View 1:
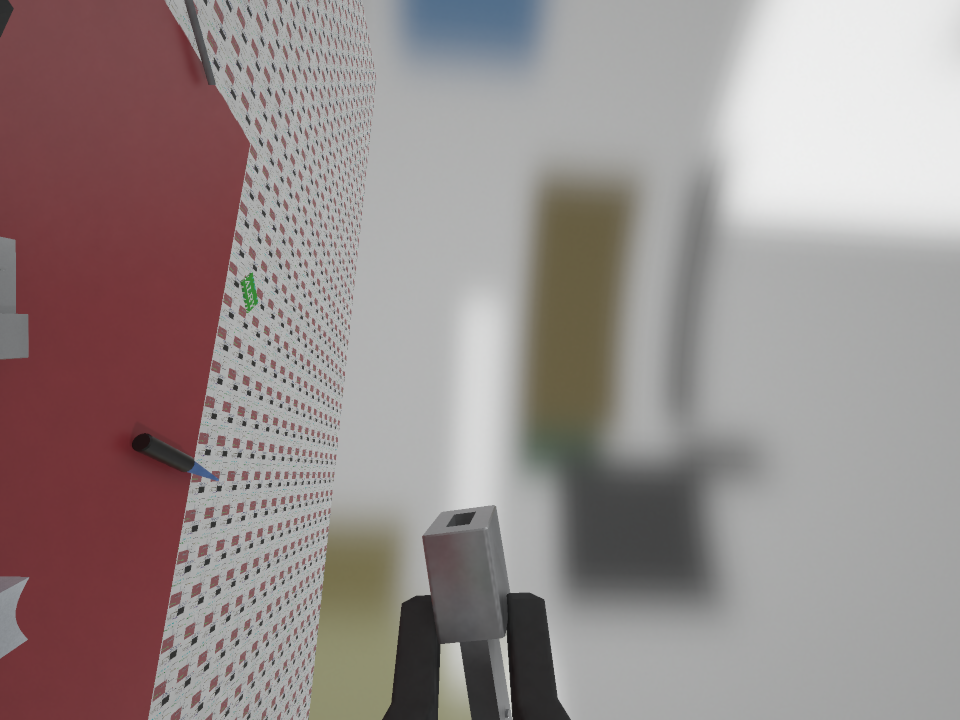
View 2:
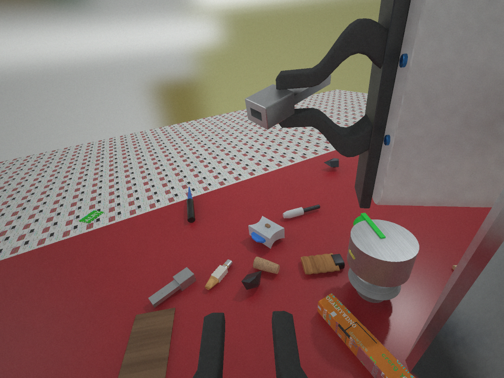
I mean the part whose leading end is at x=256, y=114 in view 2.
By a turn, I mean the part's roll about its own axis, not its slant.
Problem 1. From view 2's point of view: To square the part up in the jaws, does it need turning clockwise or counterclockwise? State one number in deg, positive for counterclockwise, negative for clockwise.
9.1
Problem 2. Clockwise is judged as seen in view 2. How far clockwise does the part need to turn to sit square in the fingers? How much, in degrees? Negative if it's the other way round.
-9.1
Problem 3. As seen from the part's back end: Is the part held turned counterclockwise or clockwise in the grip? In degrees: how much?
counterclockwise, 9.1°
